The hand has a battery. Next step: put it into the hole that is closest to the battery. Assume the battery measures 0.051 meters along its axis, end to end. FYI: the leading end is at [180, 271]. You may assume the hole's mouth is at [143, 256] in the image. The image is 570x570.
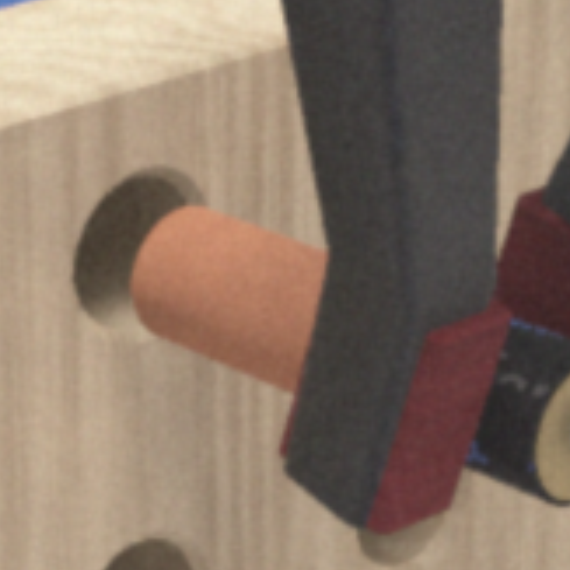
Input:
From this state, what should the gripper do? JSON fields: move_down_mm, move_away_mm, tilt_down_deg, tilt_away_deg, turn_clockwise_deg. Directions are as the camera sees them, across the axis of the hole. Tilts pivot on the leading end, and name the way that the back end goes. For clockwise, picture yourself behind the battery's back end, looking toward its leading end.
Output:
{"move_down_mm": 0.0, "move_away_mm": -0.8, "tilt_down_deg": 0, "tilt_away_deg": 0, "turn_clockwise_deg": 0}
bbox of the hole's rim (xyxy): [82, 179, 201, 332]
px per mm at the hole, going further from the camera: 6.6
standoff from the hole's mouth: 5 mm
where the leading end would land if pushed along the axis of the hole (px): [148, 258]
